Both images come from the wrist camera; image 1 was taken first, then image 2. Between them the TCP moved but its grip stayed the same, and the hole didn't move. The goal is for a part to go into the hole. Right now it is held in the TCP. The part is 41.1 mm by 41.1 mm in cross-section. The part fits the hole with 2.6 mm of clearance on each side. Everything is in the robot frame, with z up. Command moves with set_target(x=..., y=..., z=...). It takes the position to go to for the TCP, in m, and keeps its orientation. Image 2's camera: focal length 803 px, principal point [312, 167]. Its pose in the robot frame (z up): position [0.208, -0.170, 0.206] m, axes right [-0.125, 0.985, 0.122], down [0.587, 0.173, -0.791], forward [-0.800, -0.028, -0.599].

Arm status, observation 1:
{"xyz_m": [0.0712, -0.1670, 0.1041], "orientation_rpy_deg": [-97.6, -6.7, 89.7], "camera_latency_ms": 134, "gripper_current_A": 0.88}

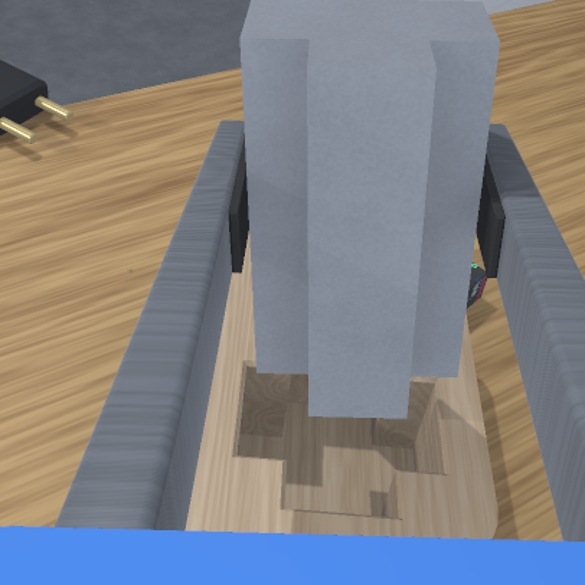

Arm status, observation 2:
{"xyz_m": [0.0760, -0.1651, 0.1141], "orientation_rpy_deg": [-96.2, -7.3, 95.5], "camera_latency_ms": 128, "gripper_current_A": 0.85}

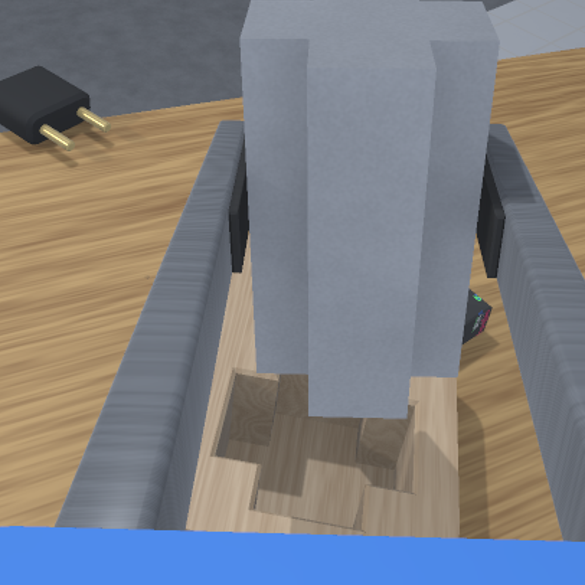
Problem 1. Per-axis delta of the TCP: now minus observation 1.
[0.0048, 0.0019, 0.0100]

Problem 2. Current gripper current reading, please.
0.85 A
